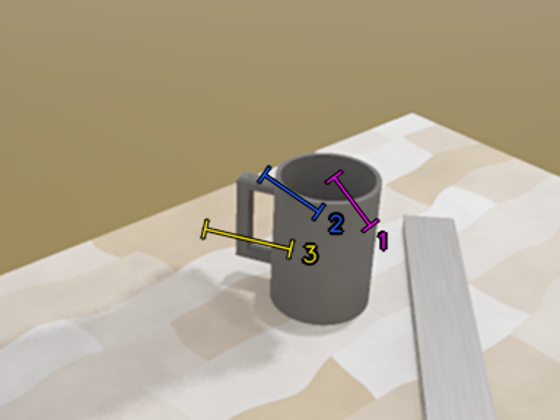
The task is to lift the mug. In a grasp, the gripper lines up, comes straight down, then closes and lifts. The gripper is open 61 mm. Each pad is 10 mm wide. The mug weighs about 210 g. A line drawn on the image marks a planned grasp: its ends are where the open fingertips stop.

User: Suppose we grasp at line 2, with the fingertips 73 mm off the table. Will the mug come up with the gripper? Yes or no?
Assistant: Yes
